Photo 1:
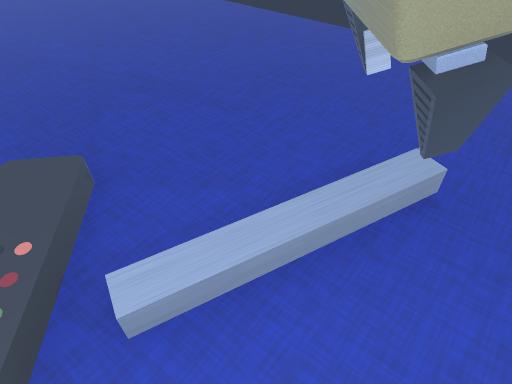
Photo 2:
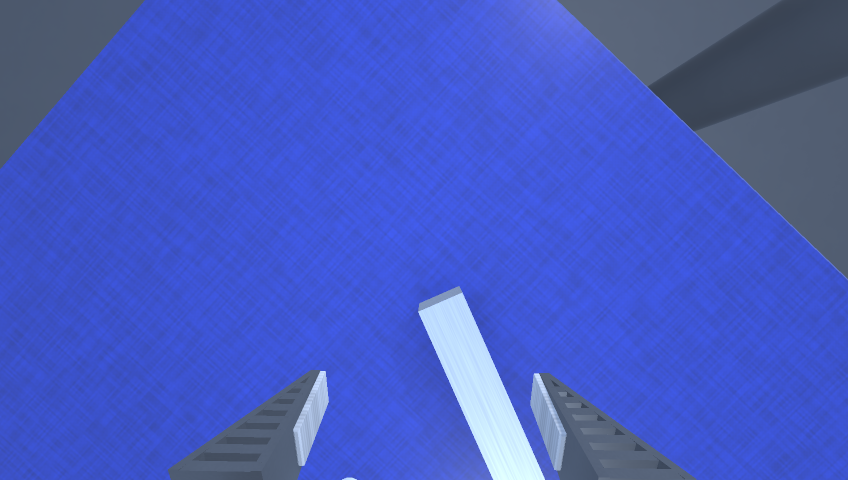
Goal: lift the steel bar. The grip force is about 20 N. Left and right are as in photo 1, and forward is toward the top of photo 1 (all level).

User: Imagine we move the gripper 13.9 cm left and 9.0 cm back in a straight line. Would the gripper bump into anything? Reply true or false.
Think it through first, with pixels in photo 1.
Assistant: Path of the gripper's tip: (402, 104) to (60, 250)
Height above the table: 5.0 cm to 5.0 cm
Nothing is in the way.
Answer: false
